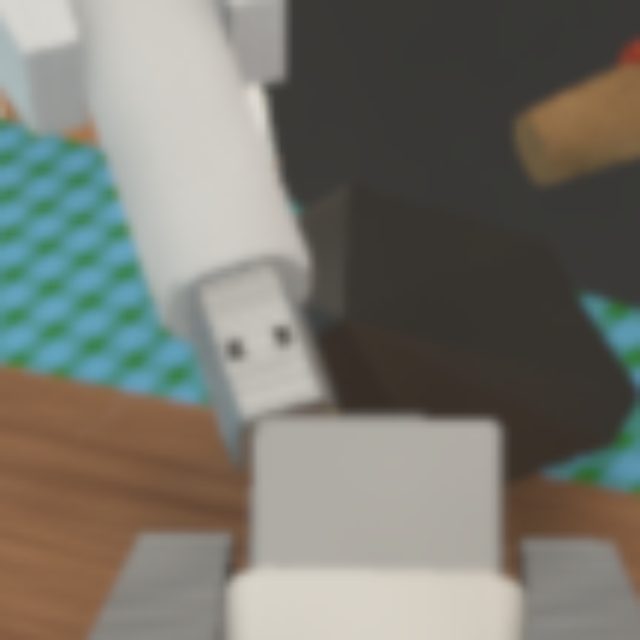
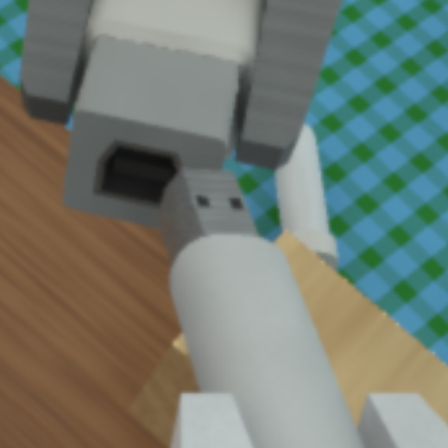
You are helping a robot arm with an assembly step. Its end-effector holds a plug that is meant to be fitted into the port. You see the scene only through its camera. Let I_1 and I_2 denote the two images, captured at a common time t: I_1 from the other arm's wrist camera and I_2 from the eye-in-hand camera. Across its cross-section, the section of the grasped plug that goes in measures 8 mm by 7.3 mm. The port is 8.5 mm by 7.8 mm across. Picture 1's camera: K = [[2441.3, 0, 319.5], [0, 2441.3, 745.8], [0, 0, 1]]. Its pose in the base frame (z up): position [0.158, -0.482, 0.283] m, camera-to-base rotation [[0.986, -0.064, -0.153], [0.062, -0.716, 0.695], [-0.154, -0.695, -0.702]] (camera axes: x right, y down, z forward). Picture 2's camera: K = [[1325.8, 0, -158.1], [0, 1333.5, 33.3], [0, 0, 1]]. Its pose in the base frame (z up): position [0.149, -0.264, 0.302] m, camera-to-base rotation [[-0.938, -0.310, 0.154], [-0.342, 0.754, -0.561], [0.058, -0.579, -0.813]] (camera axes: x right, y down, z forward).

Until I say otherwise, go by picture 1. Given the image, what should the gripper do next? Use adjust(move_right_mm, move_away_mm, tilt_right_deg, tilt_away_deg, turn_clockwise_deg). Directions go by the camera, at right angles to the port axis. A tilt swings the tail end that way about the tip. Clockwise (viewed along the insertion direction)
adjust(6.6, 2.1, 19, 8, -4)

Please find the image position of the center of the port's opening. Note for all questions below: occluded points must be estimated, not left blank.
[377, 492]

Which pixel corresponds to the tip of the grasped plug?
[286, 435]

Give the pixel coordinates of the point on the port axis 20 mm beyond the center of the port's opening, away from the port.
[381, 284]

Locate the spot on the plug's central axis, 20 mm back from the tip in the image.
[208, 215]

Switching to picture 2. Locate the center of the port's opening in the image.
[141, 175]

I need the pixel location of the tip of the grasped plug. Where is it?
[199, 194]

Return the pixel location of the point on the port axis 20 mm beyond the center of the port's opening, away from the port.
[109, 312]

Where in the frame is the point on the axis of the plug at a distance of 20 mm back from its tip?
[246, 328]

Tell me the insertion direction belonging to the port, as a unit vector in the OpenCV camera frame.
[0.32, -0.62, 0.71]

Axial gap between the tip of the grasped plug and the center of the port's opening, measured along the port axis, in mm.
3.2 mm

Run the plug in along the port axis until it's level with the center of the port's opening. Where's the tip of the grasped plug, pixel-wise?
[203, 174]

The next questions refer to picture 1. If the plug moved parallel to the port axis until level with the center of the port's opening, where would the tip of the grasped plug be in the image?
[284, 470]

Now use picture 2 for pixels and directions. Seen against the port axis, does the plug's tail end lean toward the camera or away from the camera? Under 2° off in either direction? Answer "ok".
toward

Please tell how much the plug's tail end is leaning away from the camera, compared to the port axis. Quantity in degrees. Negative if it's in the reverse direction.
-8.8
